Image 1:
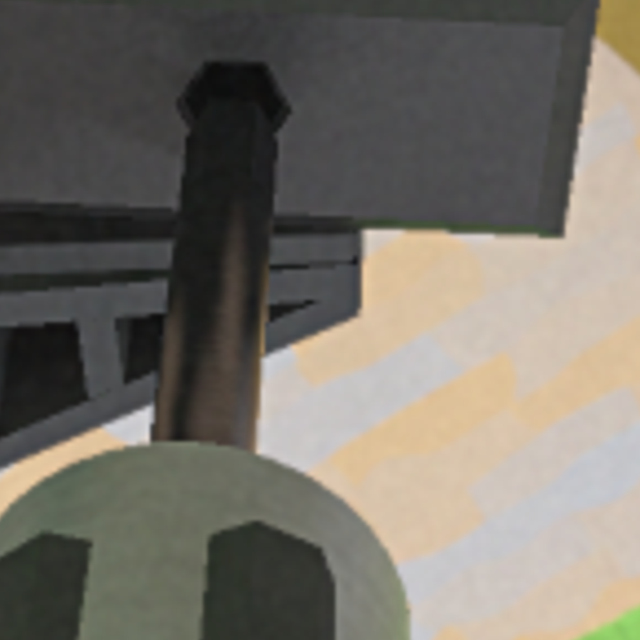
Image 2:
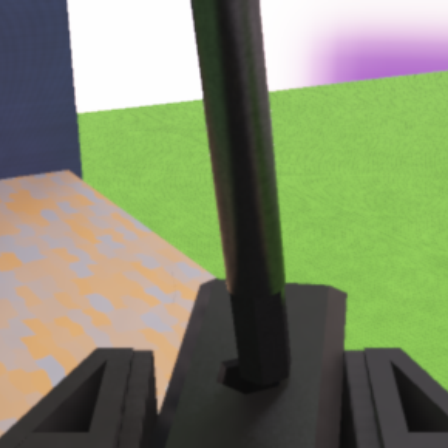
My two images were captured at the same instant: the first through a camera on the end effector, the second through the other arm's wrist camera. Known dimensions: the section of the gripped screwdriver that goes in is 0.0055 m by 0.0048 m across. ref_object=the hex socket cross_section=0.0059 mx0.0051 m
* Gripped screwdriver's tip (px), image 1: x=232, y=135
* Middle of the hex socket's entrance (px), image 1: x=233, y=107
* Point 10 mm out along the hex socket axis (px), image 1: x=227, y=202
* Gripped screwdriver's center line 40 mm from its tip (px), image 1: x=197, y=502
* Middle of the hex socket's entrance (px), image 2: x=249, y=373
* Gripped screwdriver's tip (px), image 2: x=266, y=372
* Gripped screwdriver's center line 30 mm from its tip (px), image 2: x=232, y=67
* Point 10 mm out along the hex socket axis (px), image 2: x=249, y=285
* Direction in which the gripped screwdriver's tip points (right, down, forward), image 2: [0.10, 0.81, 0.57]
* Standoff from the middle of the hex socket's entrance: 0 mm
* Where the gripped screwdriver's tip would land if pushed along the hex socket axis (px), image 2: x=266, y=374
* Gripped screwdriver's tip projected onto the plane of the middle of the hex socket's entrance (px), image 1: x=232, y=132
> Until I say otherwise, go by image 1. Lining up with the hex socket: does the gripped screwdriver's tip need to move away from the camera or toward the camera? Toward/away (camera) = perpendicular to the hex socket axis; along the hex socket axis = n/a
Toward
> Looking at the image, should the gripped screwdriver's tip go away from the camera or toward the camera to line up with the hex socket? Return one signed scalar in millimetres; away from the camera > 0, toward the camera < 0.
-2
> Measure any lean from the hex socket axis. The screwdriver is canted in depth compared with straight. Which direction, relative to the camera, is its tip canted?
Away from the camera
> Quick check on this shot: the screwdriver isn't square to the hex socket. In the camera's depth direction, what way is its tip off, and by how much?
Away from the camera, 6°
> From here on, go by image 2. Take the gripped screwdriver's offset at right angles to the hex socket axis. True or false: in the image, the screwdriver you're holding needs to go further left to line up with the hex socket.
True
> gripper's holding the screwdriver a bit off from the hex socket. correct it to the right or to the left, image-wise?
to the left
